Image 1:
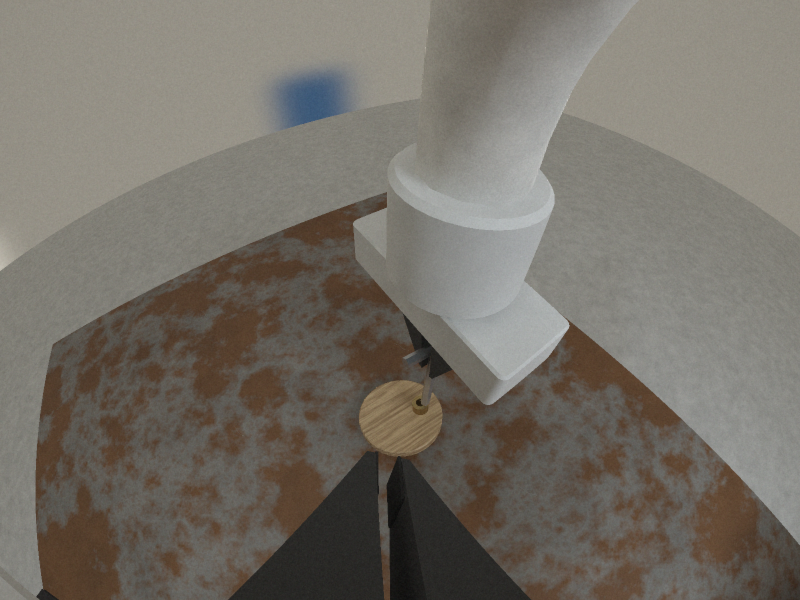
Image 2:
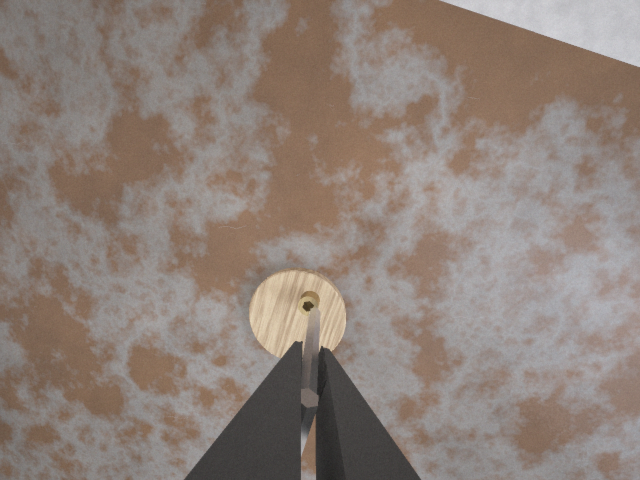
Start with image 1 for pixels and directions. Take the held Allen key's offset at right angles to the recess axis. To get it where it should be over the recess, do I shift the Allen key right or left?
left
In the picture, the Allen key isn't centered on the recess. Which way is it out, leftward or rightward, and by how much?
Rightward, 4.3 mm
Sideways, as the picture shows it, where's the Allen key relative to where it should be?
Too far right
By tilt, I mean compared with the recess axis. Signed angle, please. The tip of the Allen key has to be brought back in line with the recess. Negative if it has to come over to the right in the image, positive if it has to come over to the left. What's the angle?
-6°
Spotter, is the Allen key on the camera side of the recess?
Yes
